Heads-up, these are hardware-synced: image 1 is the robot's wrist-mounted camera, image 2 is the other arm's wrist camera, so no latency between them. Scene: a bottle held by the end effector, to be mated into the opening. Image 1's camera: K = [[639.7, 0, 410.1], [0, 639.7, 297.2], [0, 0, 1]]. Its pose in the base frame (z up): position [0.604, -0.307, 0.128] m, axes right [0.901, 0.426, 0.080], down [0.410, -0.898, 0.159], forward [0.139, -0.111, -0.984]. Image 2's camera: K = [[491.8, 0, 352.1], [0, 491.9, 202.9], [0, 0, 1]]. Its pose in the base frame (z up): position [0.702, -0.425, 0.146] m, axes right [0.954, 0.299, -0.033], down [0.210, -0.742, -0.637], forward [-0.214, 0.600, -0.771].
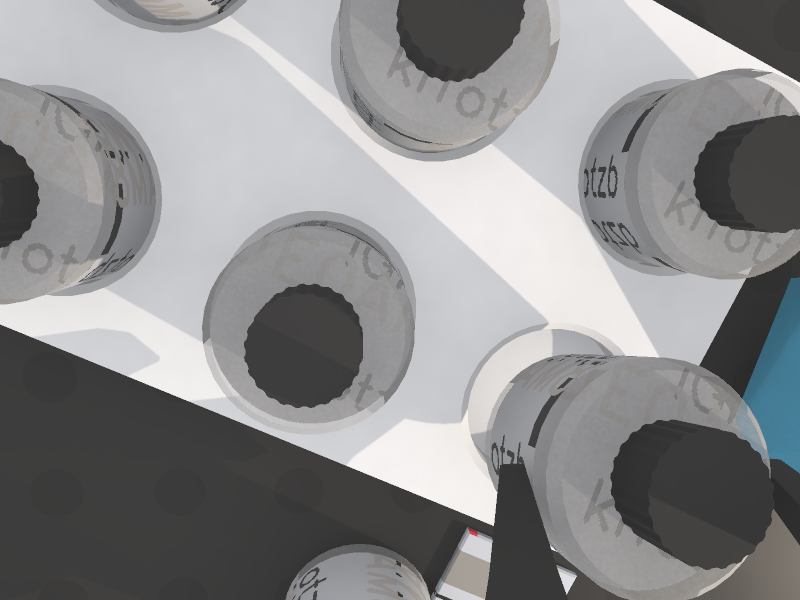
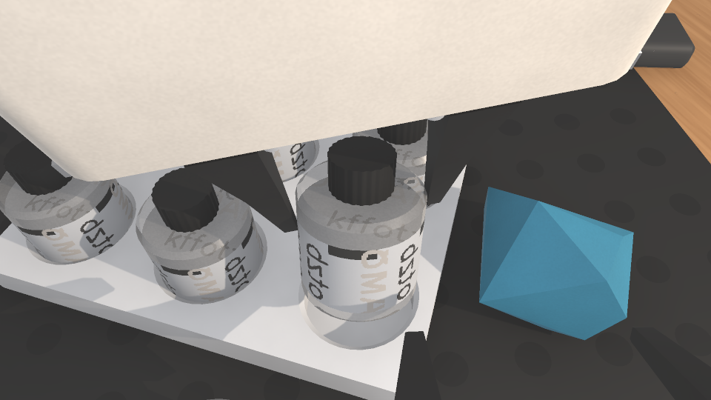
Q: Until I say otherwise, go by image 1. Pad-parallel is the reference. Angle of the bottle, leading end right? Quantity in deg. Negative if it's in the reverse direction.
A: -8.9
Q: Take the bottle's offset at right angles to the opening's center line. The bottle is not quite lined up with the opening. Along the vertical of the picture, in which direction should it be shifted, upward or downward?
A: Upward
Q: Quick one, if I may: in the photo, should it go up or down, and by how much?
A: Up, 3 mm
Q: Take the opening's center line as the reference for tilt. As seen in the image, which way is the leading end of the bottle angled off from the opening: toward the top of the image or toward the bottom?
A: bottom
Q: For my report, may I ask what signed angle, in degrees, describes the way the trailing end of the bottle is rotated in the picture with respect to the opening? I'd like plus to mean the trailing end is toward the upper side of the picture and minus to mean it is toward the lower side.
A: +13.1°
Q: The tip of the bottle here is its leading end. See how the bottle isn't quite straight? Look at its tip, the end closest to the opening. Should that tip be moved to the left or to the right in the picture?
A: Right
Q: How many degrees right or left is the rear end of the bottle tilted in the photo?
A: 4.4° right.
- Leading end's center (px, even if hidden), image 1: x=569, y=443
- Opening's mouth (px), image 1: x=552, y=413
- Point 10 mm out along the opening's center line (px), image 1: x=565, y=427
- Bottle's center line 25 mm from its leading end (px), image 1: x=620, y=463
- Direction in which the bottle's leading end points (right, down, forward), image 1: [-0.15, 0.07, 0.99]
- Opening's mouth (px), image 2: x=358, y=292
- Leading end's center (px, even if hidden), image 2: x=358, y=280
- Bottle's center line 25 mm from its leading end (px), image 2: x=360, y=227
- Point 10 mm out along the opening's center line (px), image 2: x=357, y=278
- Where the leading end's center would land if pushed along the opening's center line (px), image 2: x=359, y=298
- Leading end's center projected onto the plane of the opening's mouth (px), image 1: x=552, y=423
